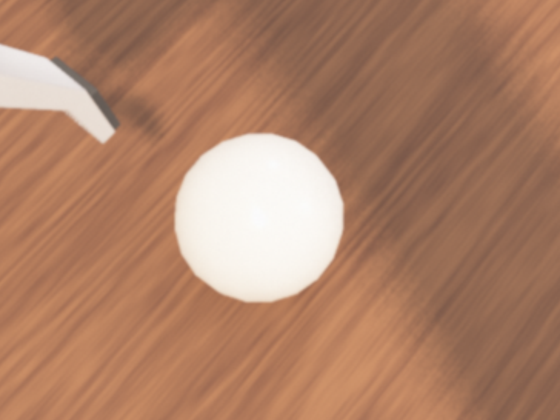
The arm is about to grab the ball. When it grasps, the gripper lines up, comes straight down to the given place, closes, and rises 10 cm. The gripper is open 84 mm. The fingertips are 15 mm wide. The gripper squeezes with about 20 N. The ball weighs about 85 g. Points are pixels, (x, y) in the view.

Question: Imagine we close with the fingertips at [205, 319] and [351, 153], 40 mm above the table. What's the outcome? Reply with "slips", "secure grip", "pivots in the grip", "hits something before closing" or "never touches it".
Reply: secure grip
